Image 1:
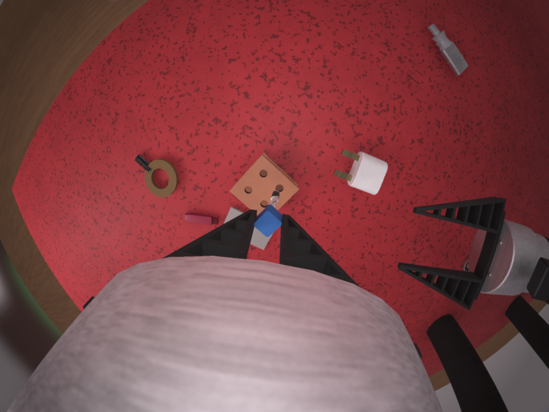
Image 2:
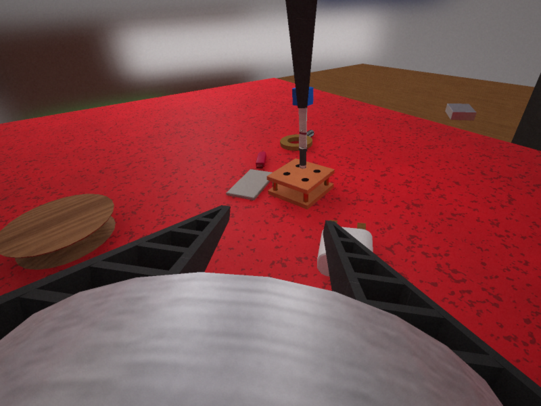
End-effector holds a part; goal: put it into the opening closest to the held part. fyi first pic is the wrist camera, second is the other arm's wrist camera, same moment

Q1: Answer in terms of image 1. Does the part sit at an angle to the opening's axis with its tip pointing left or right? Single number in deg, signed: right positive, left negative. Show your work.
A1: Tip at [276, 193]
50 mm back along its center line: [270, 212]
If it were straight, that would be at [273, 213]
The difference has a component of 2.9 px left
At about 1.43 px/mm, that's 2.9 / 1.43 = 2.0 mm
Its tail end leans asin(2.0 / 50) = 2° that way, so its tip points right
So: 2
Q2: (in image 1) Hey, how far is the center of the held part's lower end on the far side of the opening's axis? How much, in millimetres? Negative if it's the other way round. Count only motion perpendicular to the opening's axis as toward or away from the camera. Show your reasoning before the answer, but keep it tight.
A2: Image 1: tip at [276, 193], opening at [279, 188]
Image 2: tip at [302, 167], opening at [305, 179]
Let g be the gap along the axis, d the offset away from image 1's camera, and s the offset to the right in image 1
s ≈ -2.7 mm
In image 1 it looks 4.8 mm out along the axis: 0.26 g + 0.97 d + 0.02 s = 4.8
In image 2 it looks 11.5 mm out along the axis: 0.87 g - 0.03 d - 0.49 s = 11.5
Solving: g = 11.8 mm, d = 1.9 mm
So: 1.9
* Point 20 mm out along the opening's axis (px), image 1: [279, 194]
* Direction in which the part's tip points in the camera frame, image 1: [0.10, -0.32, 0.94]
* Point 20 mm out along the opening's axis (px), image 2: [305, 160]
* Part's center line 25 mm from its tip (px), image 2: [302, 141]
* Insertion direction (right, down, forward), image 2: [0.06, 0.83, 0.56]
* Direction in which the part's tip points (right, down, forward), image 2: [0.05, 0.85, 0.52]
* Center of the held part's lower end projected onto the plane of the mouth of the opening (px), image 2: [303, 178]
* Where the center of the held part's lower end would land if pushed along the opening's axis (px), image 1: [276, 189]
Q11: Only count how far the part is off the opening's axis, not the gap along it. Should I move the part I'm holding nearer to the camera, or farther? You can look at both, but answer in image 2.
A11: I should move it nearer.
